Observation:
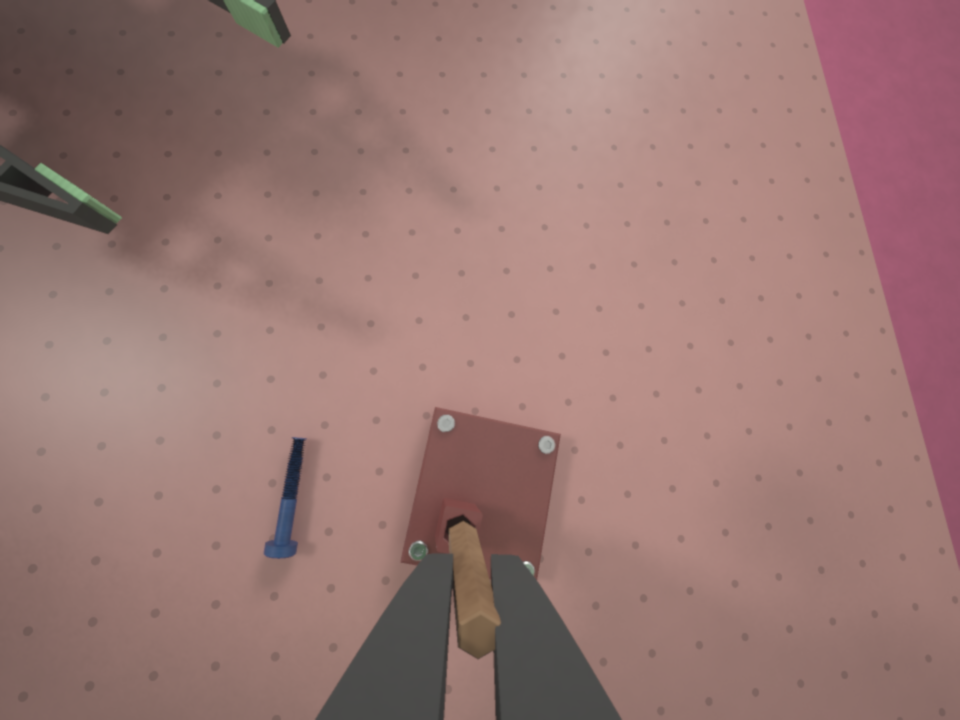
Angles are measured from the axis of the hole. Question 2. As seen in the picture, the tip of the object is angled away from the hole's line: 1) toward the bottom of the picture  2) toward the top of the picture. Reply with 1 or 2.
2
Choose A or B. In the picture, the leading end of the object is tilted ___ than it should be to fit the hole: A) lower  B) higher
B
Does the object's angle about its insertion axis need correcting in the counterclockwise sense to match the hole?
No.
